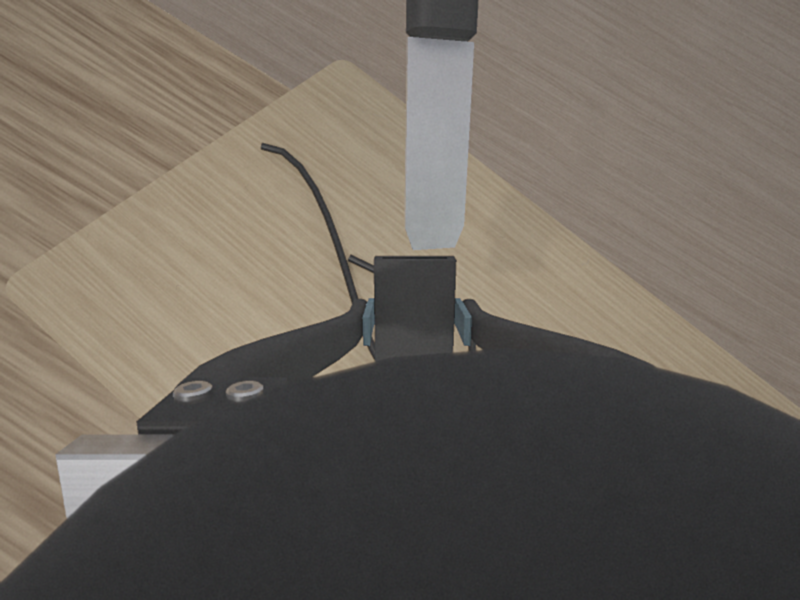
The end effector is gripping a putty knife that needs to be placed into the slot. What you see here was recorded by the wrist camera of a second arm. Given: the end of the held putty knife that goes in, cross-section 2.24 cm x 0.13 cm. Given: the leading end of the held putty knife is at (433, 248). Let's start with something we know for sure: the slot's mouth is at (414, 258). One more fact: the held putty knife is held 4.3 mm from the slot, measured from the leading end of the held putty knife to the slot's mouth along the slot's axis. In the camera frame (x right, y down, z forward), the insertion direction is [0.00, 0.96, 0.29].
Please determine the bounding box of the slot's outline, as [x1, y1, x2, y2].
[382, 257, 447, 258]
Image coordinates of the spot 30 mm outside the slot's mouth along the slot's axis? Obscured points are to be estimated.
(415, 174)
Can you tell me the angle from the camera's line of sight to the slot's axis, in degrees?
79
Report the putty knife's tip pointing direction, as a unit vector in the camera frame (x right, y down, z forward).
[-0.01, 0.94, 0.33]
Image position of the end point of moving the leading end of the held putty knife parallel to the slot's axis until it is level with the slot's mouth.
(433, 260)
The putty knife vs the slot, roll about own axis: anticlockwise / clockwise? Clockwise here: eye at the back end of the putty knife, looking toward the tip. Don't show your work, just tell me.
Anticlockwise
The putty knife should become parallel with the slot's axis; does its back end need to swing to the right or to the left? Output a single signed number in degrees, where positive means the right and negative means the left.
-1
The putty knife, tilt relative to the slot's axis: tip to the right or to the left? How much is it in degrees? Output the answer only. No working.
1° left
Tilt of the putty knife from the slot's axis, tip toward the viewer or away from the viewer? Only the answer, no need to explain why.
Away
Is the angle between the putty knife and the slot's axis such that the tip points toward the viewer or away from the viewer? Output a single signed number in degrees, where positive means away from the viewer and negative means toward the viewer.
2
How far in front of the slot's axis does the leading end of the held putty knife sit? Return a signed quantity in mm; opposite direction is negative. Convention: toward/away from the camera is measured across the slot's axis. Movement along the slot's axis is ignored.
4.0
